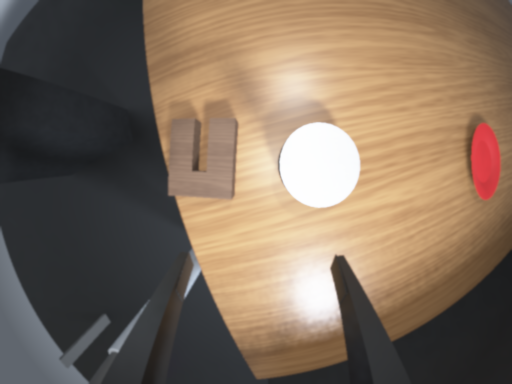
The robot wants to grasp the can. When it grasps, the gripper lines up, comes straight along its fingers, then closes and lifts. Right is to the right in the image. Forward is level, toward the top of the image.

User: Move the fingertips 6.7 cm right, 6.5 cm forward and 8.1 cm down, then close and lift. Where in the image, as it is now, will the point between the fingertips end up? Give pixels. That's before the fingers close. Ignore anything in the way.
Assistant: [324, 170]

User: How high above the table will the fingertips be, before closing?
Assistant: 2.0 cm

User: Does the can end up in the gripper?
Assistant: Yes

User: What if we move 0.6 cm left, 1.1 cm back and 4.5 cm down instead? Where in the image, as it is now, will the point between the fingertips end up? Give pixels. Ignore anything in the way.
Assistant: [256, 251]

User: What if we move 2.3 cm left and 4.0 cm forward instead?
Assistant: [227, 208]

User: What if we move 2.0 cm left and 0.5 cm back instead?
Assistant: [235, 268]

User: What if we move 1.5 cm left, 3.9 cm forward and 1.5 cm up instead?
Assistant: [236, 214]
